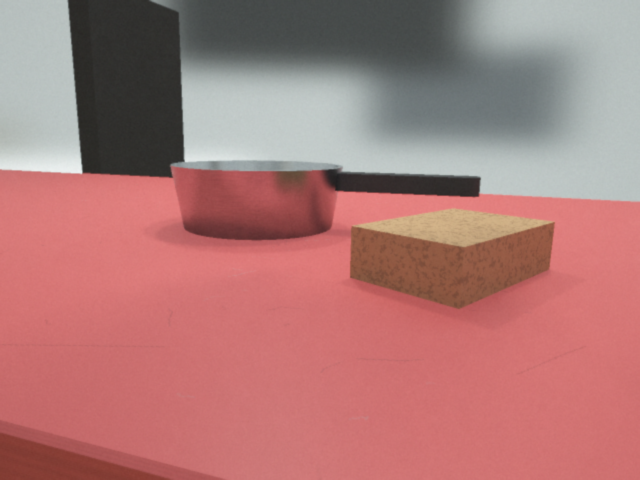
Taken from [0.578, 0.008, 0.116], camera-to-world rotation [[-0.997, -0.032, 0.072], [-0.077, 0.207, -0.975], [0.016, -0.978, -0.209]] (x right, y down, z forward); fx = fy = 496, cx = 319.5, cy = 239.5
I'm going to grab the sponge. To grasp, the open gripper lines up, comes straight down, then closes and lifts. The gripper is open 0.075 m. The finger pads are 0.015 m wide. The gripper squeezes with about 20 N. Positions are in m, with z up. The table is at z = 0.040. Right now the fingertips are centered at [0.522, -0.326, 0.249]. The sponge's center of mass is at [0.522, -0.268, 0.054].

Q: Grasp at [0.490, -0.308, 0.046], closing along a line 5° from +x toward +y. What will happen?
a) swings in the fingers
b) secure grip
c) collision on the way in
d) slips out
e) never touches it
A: c
